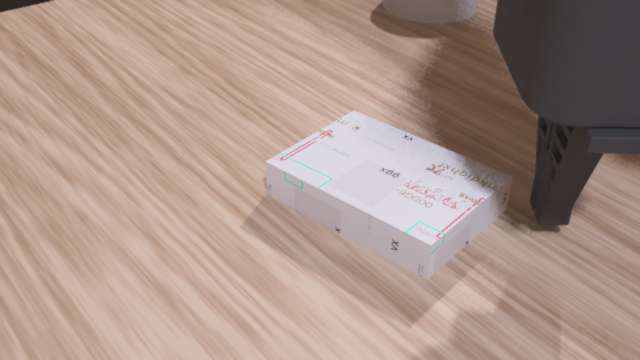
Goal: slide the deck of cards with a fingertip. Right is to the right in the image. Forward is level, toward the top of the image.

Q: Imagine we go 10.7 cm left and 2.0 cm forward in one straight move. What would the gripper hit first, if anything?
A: The deck of cards
